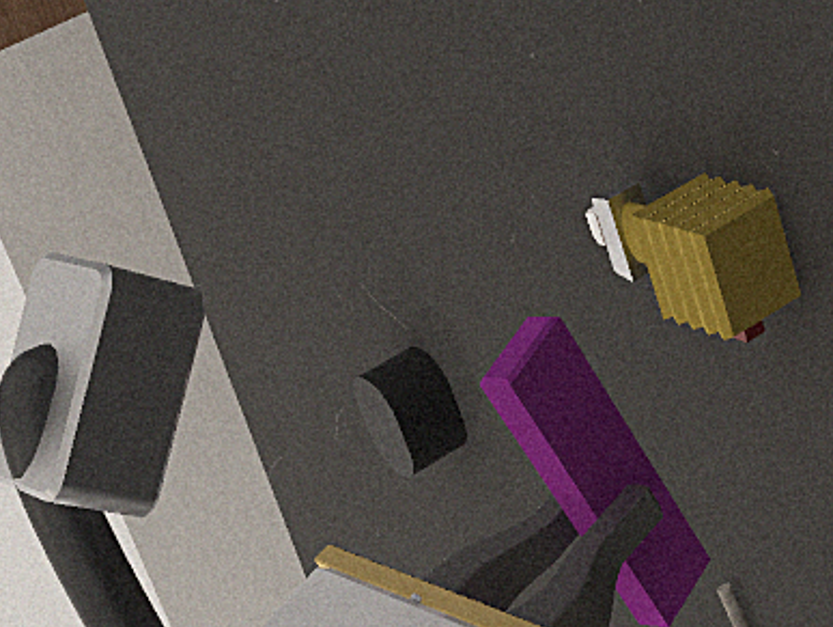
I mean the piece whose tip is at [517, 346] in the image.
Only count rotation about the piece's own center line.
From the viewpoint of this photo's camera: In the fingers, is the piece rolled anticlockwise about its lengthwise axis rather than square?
yes

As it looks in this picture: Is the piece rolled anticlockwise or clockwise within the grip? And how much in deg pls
anticlockwise, 11.5 deg

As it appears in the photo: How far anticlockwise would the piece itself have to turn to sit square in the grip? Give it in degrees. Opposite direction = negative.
-11.5

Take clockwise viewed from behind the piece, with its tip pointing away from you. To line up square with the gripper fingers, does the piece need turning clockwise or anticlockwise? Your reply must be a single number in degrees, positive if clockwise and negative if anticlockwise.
-11.5
